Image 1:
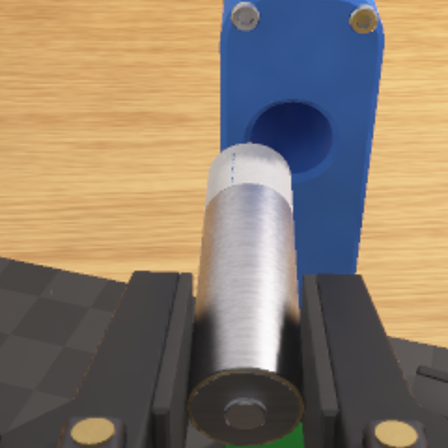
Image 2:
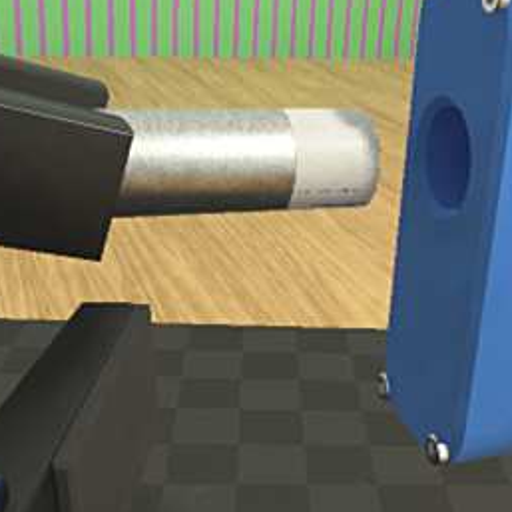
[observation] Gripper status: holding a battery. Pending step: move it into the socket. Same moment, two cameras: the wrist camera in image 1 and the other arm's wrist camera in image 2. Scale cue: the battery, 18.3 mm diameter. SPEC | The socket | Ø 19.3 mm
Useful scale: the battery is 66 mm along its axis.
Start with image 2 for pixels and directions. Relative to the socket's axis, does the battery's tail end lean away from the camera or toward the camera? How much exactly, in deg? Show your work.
Tip at [362, 158]
30 mm back along its center line: [202, 161]
If it were straight, that would be at [202, 161]
The difference has a component of 0.0 px away from the camera
At about 1.21 px/mm, that's 0.0 / 1.21 = 0.0 mm
Its tail end leans asin(0.0 / 30) = 0° that way
Final answer: 0 degrees
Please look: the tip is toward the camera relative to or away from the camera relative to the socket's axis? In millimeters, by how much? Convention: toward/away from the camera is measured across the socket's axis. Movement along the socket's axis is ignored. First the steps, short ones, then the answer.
Image 2: tip at [362, 158], socket at [440, 157]
Image 1: tip at [249, 178], socket at [291, 142]
Let g be the gap along the axis, d the offset away from image 2's camera, and s the offset downward in image 2
s ≈ -0.3 mm
In image 2 it looks 14.8 mm out along the axis: 0.89 g + 0.46 d = 14.8
In image 1 it looks -9.9 mm across the axis (right is positive): -0.98 d + 0.17 s = -9.9
Solving: g = 11.4 mm, d = 10.0 mm
Final answer: Away, 10.0 mm
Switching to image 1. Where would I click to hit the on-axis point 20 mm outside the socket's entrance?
[295, 191]
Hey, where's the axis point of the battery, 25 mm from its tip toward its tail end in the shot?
[248, 248]
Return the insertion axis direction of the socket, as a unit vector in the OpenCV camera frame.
[-0.01, -0.59, 0.81]
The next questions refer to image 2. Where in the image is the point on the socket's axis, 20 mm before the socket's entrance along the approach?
[338, 160]
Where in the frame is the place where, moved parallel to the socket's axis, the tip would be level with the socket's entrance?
[417, 157]
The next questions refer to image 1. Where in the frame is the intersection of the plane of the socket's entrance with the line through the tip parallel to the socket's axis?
[249, 151]
